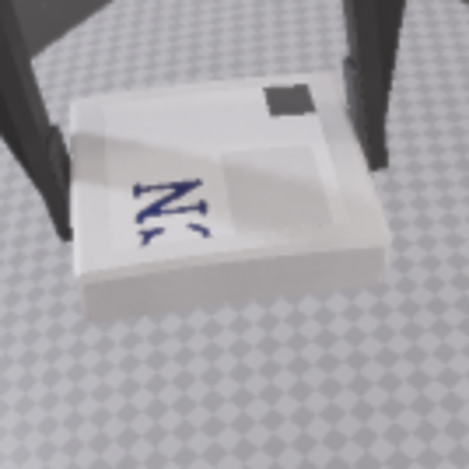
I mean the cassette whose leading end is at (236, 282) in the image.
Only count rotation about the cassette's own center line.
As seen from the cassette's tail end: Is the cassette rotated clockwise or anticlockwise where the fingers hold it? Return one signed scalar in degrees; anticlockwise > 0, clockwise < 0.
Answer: 9

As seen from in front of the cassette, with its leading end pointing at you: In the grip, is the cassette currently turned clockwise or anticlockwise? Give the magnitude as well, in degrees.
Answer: clockwise, 9°

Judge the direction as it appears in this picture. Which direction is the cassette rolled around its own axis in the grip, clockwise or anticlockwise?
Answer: clockwise
